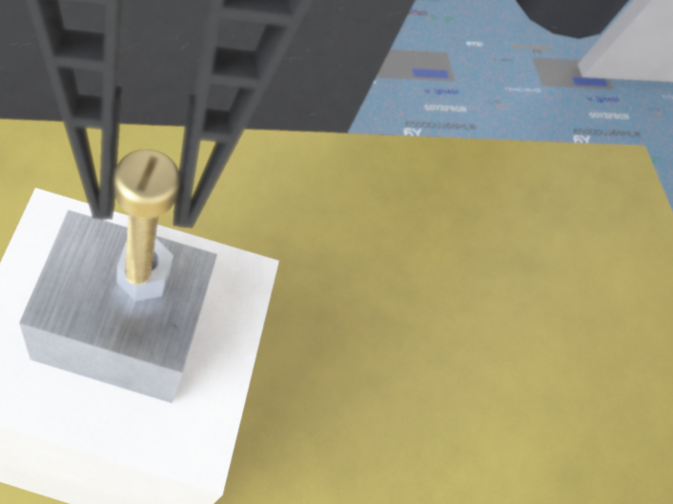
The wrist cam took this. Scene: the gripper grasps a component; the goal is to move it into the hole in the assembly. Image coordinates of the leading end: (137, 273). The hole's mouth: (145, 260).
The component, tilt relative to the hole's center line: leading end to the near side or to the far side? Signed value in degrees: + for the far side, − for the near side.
0.0
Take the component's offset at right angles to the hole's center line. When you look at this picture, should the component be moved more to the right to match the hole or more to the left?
right
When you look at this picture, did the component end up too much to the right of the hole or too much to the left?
left
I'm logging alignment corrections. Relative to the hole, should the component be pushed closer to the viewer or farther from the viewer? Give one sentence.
It should be pushed farther from the viewer.
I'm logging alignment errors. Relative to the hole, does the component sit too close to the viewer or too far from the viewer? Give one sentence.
It sits too close to the viewer.
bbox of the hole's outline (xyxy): [132, 248, 158, 272]
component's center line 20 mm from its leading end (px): (141, 231)
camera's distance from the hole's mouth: 16.2 cm
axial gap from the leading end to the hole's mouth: 2.5 mm
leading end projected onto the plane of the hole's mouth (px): (137, 278)
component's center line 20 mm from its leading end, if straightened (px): (141, 231)
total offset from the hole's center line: 5.2 mm
